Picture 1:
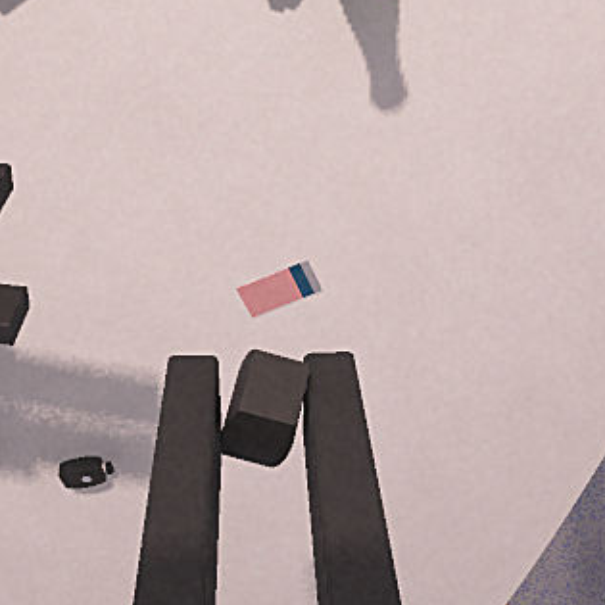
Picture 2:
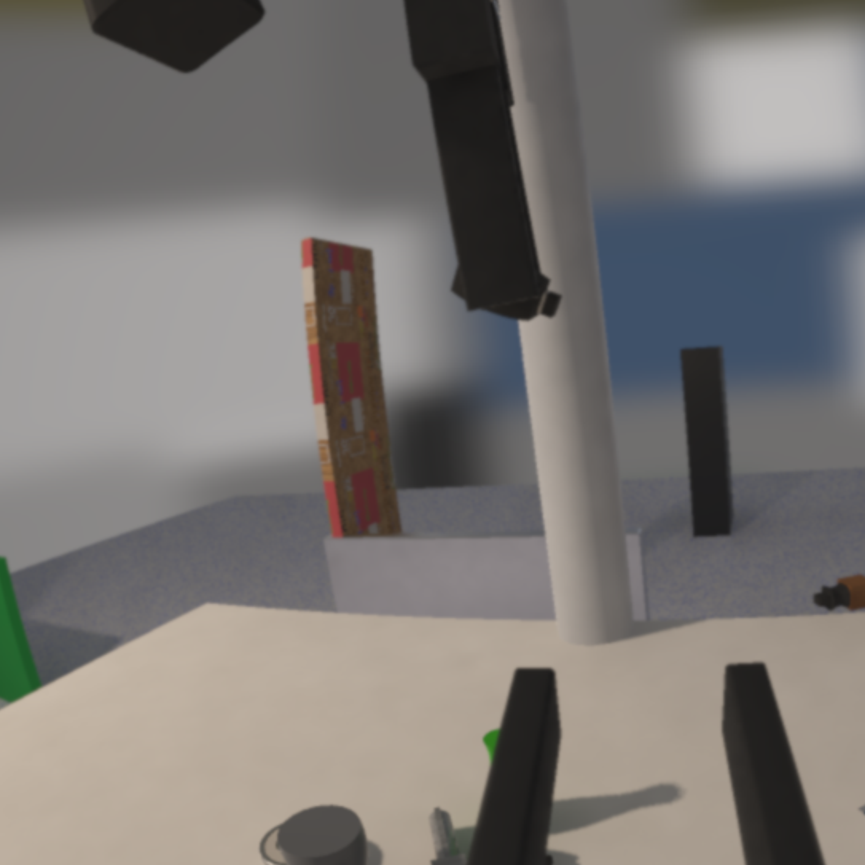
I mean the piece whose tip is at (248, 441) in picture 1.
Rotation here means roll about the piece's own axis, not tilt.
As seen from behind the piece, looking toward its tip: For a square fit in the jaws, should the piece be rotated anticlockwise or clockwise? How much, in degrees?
Anticlockwise, 15°

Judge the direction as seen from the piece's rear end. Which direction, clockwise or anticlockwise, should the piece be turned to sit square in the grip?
Anticlockwise

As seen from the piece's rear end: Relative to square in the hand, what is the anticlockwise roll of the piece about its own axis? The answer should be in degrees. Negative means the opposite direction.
-15
